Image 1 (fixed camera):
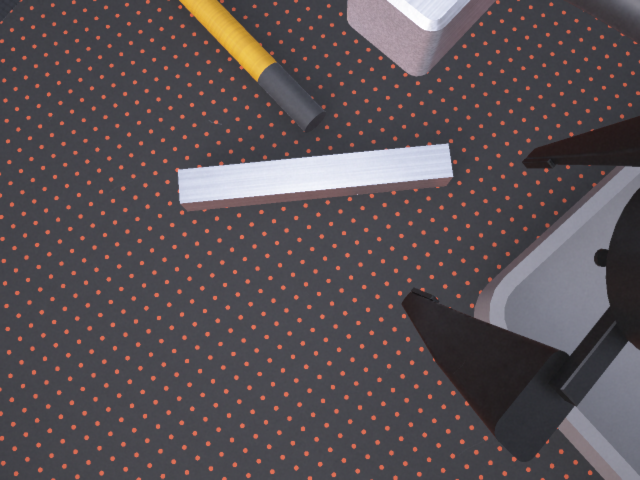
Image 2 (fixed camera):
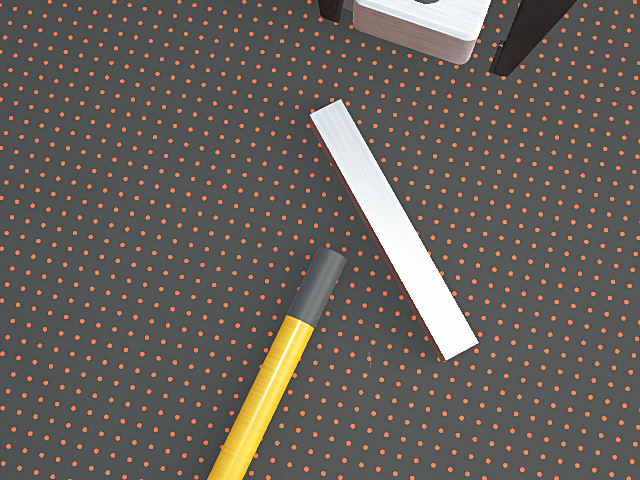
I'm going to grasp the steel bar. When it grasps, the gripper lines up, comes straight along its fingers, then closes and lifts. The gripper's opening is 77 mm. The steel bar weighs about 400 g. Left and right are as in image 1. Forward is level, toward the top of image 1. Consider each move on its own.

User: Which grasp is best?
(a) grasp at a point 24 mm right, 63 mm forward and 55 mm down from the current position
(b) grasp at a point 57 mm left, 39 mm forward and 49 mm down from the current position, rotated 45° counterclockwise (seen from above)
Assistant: (b)

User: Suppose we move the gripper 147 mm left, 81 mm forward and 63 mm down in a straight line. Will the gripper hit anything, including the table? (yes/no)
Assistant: yes

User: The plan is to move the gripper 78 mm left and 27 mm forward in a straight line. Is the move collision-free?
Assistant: Yes.

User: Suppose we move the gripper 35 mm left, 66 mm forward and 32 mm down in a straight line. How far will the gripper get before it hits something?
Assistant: All the way

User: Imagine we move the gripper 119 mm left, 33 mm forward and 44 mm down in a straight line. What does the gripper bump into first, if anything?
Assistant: Nothing
